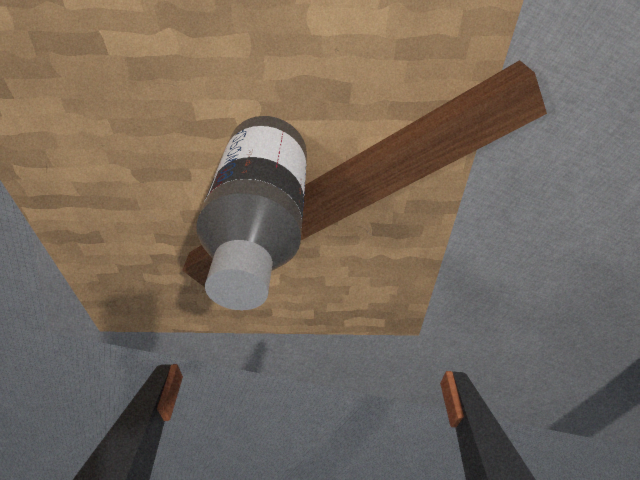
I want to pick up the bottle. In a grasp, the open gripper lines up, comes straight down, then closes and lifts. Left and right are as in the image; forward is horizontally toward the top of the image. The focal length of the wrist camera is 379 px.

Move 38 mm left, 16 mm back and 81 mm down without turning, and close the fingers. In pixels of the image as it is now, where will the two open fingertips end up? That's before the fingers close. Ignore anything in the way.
(159, 239) and (326, 244)

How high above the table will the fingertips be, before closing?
89 mm

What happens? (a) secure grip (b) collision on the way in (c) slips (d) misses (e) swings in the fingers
a

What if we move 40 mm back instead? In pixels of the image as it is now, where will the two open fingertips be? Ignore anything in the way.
(205, 421) and (421, 426)

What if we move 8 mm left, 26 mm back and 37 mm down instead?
(201, 323) and (393, 328)

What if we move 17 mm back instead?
(192, 395) and (431, 400)
